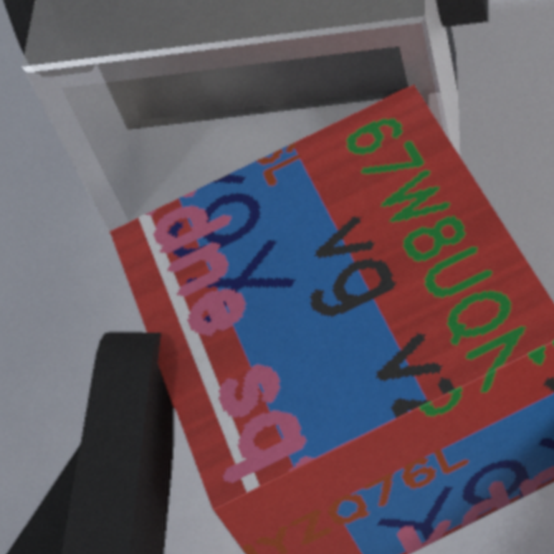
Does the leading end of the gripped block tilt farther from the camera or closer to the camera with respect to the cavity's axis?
farther

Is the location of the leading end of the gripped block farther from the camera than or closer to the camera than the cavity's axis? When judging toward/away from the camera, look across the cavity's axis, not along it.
farther

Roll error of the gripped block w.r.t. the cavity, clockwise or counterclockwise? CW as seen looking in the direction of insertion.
counterclockwise

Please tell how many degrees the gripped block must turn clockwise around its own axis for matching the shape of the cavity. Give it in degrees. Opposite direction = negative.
+5

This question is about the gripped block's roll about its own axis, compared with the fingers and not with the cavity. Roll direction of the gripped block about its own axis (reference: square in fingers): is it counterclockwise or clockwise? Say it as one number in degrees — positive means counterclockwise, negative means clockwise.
+17
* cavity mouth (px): [254, 140]
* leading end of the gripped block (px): [294, 222]
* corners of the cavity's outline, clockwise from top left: [61, 88], [399, 46], [431, 187], [128, 222]
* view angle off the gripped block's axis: 44°
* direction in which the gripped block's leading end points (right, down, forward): [-0.37, -0.69, 0.62]
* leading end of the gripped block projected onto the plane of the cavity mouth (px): [296, 166]
